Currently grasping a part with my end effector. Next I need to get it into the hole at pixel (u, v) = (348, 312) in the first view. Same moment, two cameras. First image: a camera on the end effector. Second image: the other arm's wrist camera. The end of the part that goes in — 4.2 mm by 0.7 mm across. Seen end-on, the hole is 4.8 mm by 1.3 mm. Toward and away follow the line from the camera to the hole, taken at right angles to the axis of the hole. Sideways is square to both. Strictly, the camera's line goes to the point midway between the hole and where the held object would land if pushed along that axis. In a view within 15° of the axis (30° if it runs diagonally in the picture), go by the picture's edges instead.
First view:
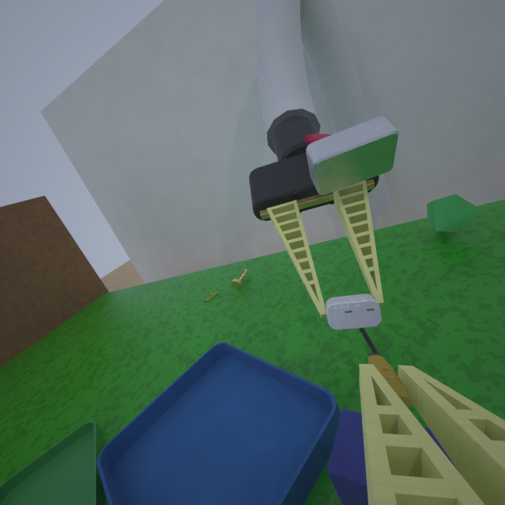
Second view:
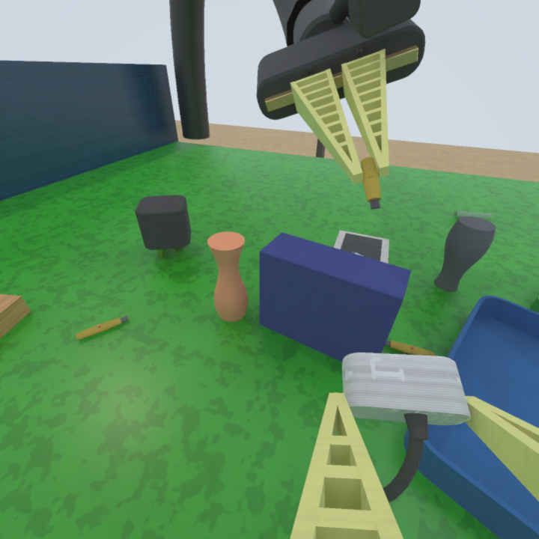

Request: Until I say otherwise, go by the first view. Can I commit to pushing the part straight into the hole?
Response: No. Tilt the part's back end 3° left and 5° farther from the camera, pivoting on its tip. Twist it 8° counterclockwise, as seen from its back end. Move the part 4 mm left and 5 mm farther from the camera. Then guide it straight in.

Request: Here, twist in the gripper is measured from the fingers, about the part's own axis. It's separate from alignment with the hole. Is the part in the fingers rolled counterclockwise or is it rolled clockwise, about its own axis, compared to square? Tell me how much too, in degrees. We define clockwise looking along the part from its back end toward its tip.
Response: Unclear from this view: somewhere between 12° clockwise and 22° counterclockwise. A closer look or another angle would help.

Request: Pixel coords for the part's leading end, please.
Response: [373, 354]

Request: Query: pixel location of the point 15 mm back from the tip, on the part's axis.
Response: [382, 370]

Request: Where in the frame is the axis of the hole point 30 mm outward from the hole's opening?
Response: [354, 329]

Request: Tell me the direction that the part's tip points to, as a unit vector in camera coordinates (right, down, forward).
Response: [0.22, 0.00, 0.98]

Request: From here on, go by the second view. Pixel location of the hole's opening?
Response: [405, 361]

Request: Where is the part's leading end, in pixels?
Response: [375, 208]

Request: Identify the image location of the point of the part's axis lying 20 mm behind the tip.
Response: [370, 178]

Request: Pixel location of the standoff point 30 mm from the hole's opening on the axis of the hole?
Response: [392, 285]

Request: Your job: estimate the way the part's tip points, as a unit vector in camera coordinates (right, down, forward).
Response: [-0.07, 0.85, -0.52]

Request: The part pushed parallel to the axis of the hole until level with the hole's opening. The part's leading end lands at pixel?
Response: [400, 354]

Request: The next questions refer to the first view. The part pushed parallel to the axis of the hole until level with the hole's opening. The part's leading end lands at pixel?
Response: [351, 303]
